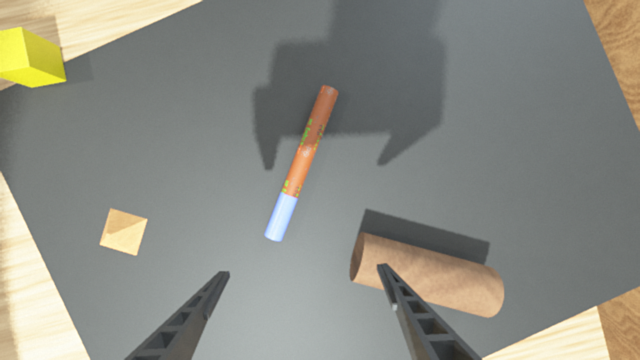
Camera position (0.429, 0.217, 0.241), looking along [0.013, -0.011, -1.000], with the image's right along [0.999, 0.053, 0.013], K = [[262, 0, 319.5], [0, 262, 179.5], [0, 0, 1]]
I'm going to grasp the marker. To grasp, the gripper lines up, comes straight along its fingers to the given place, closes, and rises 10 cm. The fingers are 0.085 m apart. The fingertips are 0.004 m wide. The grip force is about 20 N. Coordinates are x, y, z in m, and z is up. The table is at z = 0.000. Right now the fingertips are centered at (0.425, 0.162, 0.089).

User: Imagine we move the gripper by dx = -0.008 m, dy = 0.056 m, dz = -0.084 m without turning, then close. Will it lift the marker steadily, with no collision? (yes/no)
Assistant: yes
